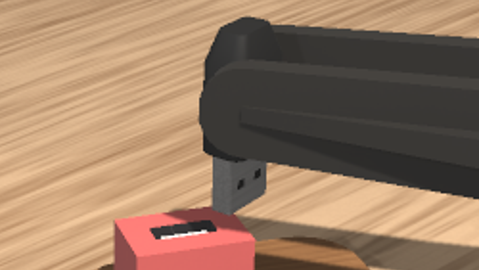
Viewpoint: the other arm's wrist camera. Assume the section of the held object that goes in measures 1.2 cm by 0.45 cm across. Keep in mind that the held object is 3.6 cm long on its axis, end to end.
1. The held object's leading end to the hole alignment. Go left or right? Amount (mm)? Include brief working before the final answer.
Bottom at (238, 202), hole at (183, 229)
Gap along the axis ≈ 4.3 mm
Pushed straight in, it lands at (237, 221)
Its miss has a component of 54.0 px right
Scale that way ≈ 5.09 px/mm
Offset = 54.0 / 5.09 = 10.6 mm
So: 10.6 mm left
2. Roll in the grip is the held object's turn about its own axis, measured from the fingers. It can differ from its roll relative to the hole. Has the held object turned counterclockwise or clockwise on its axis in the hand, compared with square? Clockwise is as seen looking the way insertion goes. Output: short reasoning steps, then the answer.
Across its bottom, its midline runs from (229, 199) to (248, 205)
Square in the fingers, that would run from (227, 200) to (250, 203)
So it's rolled about 20° clockwise
So: clockwise
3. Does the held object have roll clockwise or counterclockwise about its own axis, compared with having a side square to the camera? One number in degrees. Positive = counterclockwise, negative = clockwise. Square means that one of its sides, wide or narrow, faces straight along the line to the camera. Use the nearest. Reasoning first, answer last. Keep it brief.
Across its bottom, its midline runs from (229, 199) to (248, 205)
Square to the camera, that would run from (227, 202) to (250, 202)
So it's rolled about 36° clockwise
So: -36
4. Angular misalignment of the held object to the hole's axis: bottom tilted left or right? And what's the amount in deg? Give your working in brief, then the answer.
Bottom at (238, 202)
30 mm back along its center line: (243, 56)
If it were straight, that would be at (247, 56)
The difference has a component of 3.8 px left
At about 5.49 px/mm, that's 3.8 / 5.49 = 0.7 mm
Its top leans asin(0.7 / 30) = 1° that way, so its bottom points right
So: 1 deg right
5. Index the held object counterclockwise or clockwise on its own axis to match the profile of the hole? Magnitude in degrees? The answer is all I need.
33 deg clockwise
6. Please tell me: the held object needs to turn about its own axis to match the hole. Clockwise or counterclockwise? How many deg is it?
33 deg clockwise
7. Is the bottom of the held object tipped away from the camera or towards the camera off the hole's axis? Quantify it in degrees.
1 deg away
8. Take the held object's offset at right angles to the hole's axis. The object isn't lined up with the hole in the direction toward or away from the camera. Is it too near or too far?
Too far
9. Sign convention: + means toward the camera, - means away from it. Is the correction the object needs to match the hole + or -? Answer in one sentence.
The correction is +.
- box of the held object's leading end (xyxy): [211, 188, 266, 216]
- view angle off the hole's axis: 62 deg
